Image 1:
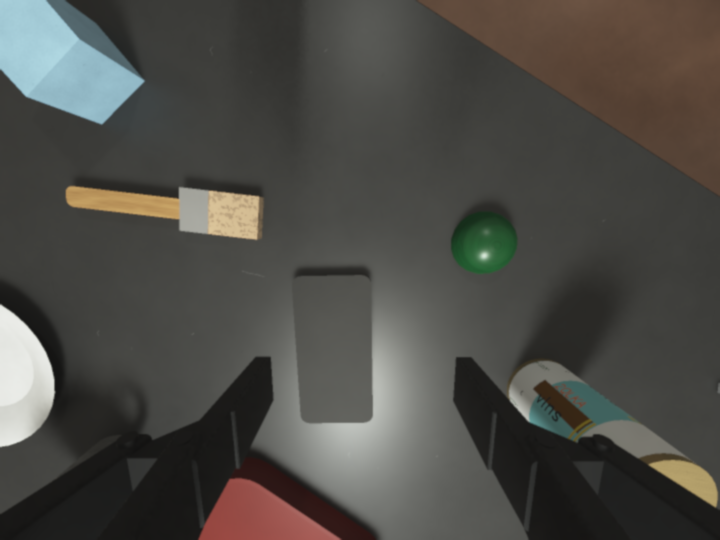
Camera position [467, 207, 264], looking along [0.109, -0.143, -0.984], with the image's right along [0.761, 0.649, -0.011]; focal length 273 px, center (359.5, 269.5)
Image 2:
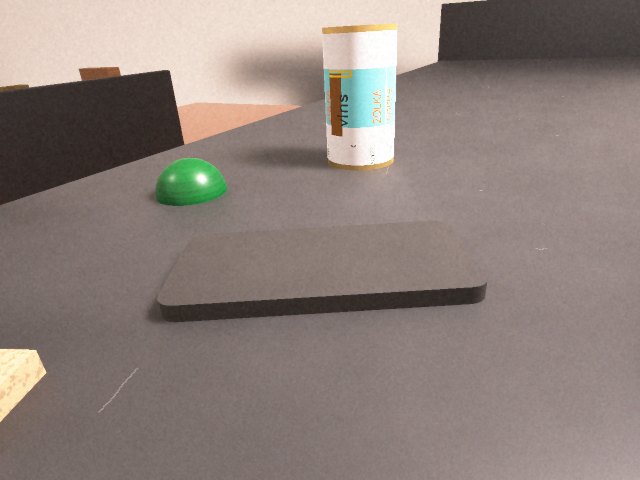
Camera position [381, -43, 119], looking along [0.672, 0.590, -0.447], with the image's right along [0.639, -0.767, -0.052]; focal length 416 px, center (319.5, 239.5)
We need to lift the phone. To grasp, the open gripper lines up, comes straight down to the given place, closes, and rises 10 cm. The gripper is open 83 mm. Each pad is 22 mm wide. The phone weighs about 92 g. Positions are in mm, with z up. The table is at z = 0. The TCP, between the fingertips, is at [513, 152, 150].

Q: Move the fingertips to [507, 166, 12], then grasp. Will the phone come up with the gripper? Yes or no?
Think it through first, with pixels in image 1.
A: Open fingertips: [323, 281] and [411, 281]
Their height above the table: 12 mm
Way in: clear.
Between the pads: nothing. They close 3 mm short of it.
Answer: No

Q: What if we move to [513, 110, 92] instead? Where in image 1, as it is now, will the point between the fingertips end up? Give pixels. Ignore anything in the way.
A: [322, 372]

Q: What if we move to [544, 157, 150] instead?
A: [420, 411]

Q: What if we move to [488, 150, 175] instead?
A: [306, 380]

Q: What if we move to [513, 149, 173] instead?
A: [357, 419]

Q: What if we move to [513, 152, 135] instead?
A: [363, 361]

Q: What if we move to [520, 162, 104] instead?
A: [381, 332]

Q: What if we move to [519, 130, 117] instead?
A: [346, 378]
